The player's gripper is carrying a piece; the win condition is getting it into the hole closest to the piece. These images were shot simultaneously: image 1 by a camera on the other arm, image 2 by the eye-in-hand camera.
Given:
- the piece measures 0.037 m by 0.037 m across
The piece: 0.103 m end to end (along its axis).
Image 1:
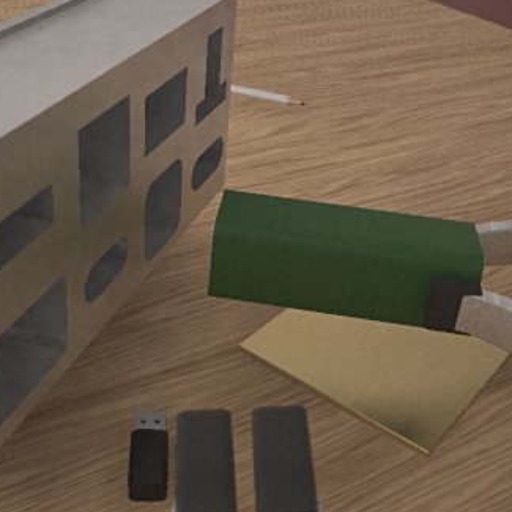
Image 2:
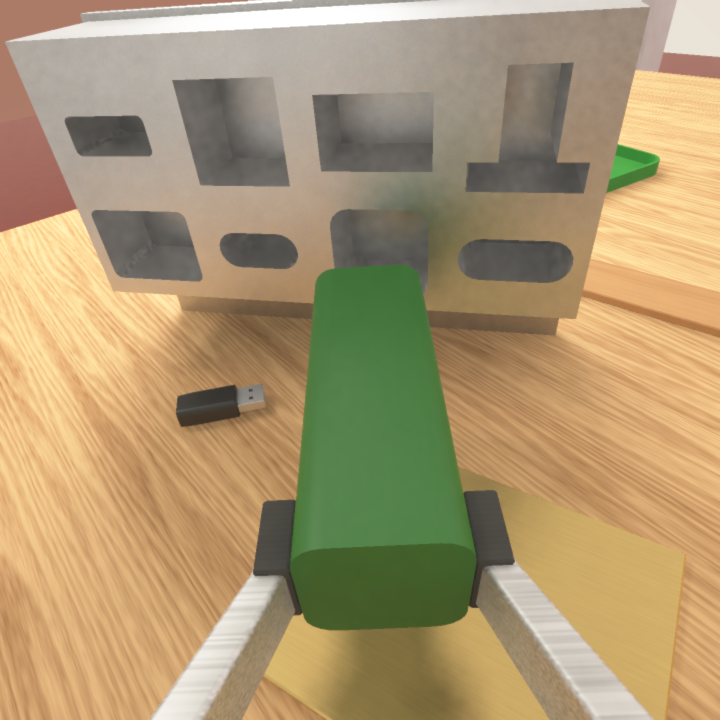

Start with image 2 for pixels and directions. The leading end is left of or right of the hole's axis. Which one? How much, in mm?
right, 3.3 mm
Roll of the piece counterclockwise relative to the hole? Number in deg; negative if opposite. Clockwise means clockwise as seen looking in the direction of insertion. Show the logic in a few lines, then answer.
Across its leading end, its midline runs from (318, 313) to (420, 308)
Matched to the hole, that would run from (318, 314) to (420, 307)
So it's rolled about 1° clockwise
Answer: -1
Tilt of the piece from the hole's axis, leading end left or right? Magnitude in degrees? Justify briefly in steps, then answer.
Leading end at (369, 311)
50 mm back along its center line: (374, 410)
If it were straight, that would be at (335, 407)
The difference has a component of 37.3 px right
At about 3.43 px/mm, that's 37.3 / 3.43 = 10.9 mm
Its rear end leans asin(10.9 / 50) = 13° that way, so its leading end points left
Answer: left, 13°
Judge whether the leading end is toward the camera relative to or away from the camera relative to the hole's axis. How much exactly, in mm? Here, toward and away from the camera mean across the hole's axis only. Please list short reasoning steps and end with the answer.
Image 2: leading end at (369, 311), hole at (379, 256)
Image 1: leading end at (216, 241), hole at (163, 210)
Let g be the gap along the axis, d the offset away from image 2's camera, and s the offset to the right in image 2
s ≈ 3.3 mm
In image 2 it looks 19.7 mm out along the axis: 0.5 g + 0.86 d - 0.01 s = 19.7
In image 1 it looks 24.7 mm out along the axis: 0.94 g + 0.07 d + 0.34 s = 24.7
Solving: g = 24.4 mm, d = 8.7 mm
Answer: away, 8.7 mm
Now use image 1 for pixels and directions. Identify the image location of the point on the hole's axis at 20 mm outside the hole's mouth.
(207, 220)
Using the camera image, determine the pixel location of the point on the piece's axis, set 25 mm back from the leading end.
(276, 250)
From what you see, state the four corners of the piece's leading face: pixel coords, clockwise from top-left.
(226, 183), (219, 256), (206, 303), (213, 224)
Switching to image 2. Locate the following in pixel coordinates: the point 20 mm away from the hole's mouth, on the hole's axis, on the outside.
(369, 282)
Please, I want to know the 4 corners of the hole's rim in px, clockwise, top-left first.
(327, 208), (429, 210), (427, 299), (337, 294)
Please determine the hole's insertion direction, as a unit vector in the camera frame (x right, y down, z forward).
[0.21, -0.63, 0.75]
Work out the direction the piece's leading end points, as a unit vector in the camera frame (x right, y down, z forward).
[-0.02, -0.65, 0.76]
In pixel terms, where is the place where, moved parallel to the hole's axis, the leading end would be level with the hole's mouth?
(381, 276)
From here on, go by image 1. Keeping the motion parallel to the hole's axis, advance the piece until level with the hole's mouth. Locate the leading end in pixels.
(163, 228)
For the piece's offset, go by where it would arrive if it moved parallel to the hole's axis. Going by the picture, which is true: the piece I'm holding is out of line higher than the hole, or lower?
lower
